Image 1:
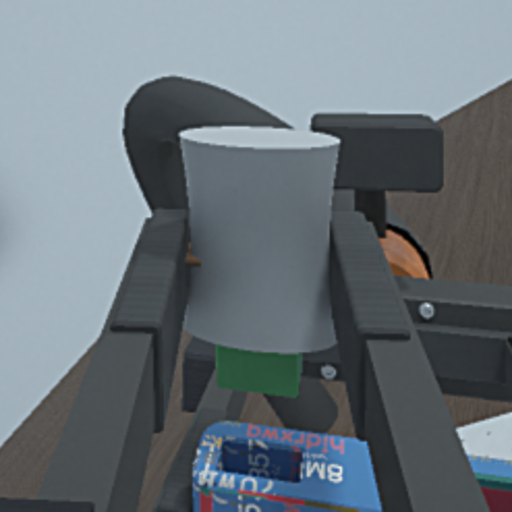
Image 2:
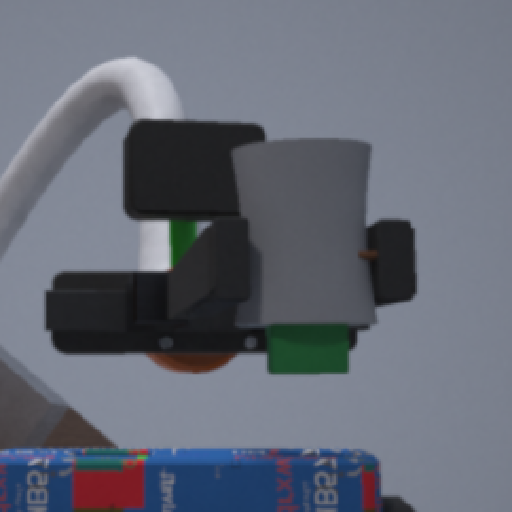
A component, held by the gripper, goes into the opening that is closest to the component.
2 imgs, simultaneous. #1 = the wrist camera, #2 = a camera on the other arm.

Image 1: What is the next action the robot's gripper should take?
It's lined up and straight, so push it straight in.

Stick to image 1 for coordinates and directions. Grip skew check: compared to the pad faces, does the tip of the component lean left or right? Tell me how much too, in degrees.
0 degrees

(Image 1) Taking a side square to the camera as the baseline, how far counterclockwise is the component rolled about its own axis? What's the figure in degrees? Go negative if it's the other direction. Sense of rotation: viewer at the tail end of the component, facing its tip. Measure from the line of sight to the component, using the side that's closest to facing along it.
-8

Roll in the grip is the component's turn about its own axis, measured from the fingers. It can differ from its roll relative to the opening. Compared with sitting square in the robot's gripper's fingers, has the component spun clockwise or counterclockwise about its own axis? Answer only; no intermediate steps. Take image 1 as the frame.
clockwise
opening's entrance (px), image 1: (259, 458)
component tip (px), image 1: (259, 381)
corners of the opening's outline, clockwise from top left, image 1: (222, 437), (303, 449), (300, 481), (215, 467)
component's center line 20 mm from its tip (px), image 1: (258, 284)
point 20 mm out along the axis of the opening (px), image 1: (259, 364)
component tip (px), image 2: (307, 373)
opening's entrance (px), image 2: (309, 452)
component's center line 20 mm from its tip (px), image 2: (304, 281)
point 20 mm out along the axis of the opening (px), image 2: (307, 357)
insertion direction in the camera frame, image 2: [0.01, 1.00, -0.08]
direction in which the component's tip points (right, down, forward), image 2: [0.01, 1.00, -0.08]
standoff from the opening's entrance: 16.6 mm
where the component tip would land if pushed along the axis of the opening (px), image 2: (309, 452)
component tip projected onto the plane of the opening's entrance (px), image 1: (259, 458)

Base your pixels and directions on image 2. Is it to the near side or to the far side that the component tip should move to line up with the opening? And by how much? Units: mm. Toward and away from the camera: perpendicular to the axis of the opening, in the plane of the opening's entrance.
0.1 mm to the near side
